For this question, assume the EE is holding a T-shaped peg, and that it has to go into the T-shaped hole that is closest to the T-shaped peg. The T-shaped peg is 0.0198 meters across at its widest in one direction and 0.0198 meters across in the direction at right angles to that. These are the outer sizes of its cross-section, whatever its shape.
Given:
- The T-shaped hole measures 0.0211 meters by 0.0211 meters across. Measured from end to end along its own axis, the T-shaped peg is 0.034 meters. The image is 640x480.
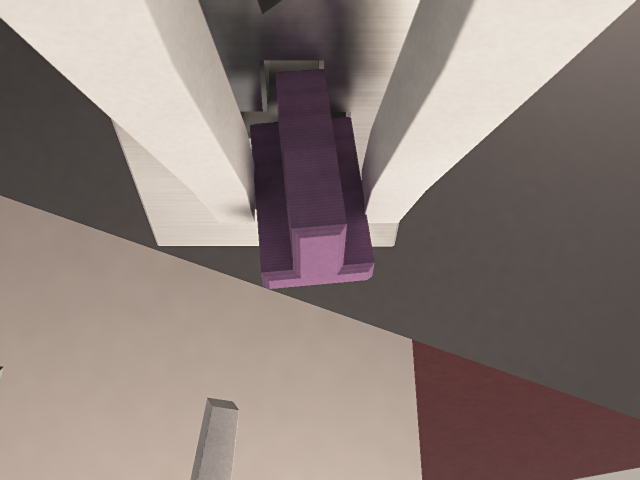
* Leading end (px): (299, 101)
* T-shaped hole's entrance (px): (292, 102)
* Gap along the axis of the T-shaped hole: 1.1 mm
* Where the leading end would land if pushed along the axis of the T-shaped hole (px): (299, 97)
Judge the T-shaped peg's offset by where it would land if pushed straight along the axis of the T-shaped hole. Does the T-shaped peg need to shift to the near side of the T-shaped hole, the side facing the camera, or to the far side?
far
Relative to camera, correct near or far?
Far
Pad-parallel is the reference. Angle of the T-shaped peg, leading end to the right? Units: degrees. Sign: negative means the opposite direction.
-6
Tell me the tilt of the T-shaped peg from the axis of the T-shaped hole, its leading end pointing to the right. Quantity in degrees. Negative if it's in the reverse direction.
-6
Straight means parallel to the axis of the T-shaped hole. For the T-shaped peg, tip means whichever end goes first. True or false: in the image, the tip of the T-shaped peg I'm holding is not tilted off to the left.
False
